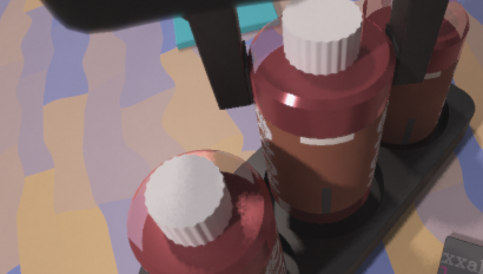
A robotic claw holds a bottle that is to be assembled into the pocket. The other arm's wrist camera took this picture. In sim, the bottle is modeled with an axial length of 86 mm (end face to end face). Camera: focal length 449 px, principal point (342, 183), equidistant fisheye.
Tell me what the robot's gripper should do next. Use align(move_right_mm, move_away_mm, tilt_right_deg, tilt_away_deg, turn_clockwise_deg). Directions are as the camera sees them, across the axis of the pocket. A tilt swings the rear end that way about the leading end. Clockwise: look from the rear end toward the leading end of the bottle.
align(1.3, 2.0, 0, 0, 0)
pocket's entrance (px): (323, 182)
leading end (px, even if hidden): (320, 178)
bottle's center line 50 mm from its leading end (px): (321, 101)
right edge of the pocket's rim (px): (383, 182)
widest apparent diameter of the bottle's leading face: 92 px
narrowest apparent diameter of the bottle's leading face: 80 px
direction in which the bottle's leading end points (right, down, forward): [-0.05, 0.49, 0.87]
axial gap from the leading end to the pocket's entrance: 6 mm
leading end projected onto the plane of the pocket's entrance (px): (320, 186)
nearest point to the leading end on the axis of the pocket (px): (323, 174)
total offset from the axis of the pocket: 2 mm
